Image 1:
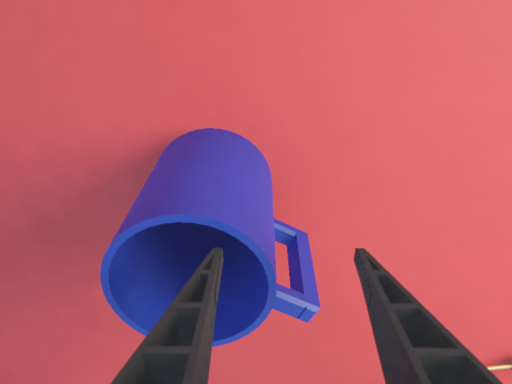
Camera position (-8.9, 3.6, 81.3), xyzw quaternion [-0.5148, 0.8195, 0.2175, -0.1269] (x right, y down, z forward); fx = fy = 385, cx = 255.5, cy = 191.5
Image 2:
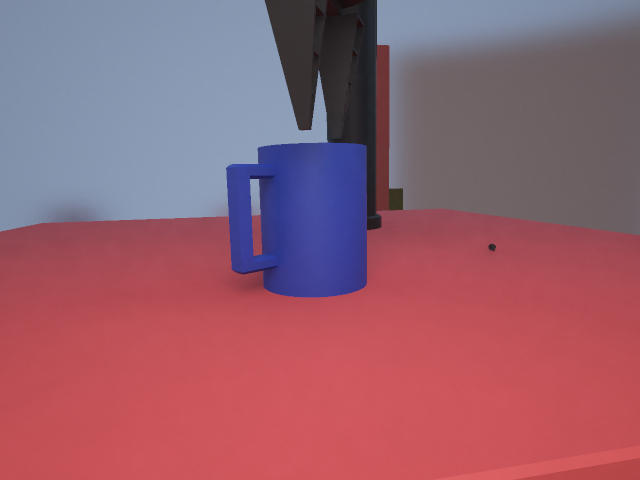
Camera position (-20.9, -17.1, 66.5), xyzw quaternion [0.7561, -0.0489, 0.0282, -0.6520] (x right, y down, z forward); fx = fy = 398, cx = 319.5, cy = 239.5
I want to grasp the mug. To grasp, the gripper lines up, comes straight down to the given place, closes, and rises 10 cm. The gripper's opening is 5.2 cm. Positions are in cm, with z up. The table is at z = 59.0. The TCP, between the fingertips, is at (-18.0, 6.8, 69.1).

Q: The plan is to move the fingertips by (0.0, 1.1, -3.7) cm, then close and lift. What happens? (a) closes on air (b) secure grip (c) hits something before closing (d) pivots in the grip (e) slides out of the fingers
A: b
